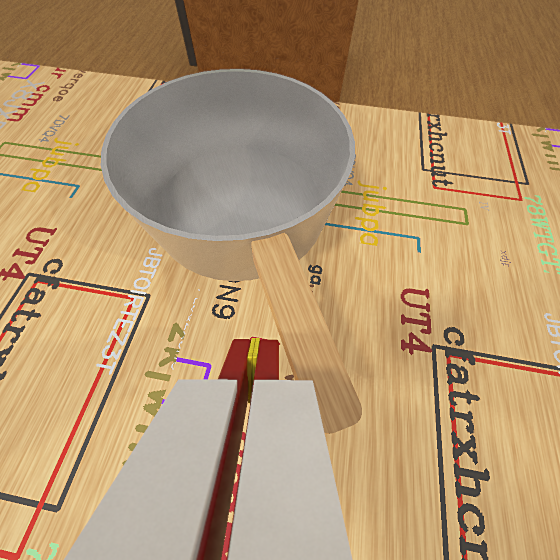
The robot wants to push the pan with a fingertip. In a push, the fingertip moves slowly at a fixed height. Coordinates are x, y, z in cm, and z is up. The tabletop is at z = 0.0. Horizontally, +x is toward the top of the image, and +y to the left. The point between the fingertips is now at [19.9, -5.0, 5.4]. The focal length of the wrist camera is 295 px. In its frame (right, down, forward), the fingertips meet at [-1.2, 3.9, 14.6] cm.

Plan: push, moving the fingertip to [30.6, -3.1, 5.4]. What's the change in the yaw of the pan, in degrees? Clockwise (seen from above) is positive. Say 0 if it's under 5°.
0

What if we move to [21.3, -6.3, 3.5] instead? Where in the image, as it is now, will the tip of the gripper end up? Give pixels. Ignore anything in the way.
[281, 339]

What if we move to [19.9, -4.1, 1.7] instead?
[244, 371]

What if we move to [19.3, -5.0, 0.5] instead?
[259, 384]

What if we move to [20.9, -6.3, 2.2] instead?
[280, 353]

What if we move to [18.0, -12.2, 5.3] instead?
[405, 399]

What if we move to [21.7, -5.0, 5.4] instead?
[257, 323]

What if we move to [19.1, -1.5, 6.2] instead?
[175, 372]

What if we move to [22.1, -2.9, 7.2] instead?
[209, 302]
